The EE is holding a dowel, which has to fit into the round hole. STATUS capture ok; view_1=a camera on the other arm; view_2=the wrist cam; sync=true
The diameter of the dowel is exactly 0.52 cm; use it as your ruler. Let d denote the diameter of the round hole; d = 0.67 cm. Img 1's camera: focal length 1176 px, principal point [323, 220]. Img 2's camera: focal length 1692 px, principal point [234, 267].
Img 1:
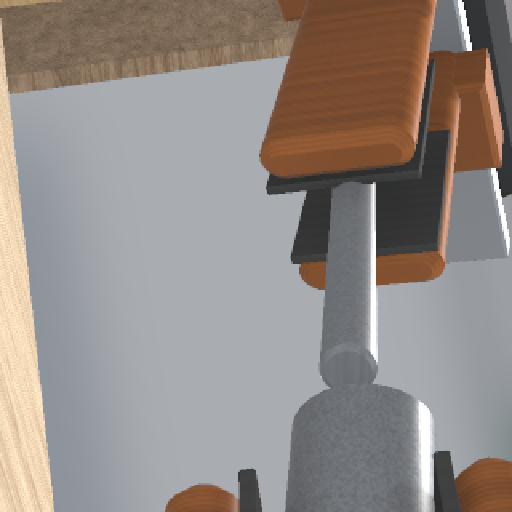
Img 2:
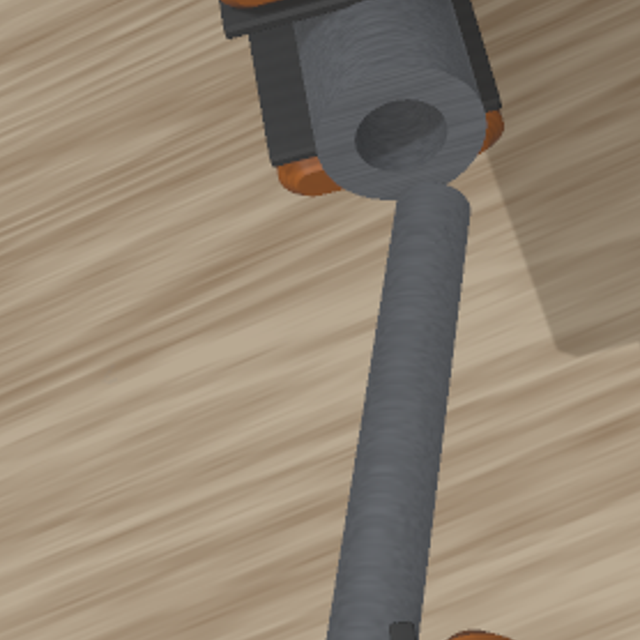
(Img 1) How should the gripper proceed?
Swing the dowel's back end 16° toward the camera, pivoting on its tip. Move the dowel 1.5 mm right and 1.0 mm away from the camera. Then push it straight in.
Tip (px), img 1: [348, 371]
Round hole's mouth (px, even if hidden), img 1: [364, 432]
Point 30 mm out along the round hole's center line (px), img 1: [368, 209]
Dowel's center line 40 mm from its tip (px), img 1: [353, 197]
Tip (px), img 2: [434, 202]
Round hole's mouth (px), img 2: [401, 136]
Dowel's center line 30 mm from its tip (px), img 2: [381, 577]
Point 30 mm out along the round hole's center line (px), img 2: [479, 461]
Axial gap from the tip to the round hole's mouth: 6.0 mm
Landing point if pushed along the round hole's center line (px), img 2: [420, 147]
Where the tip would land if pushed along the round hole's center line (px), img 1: [346, 424]

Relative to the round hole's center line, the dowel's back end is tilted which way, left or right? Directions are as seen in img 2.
Left

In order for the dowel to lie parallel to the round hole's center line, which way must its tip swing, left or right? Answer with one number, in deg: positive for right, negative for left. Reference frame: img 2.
-16
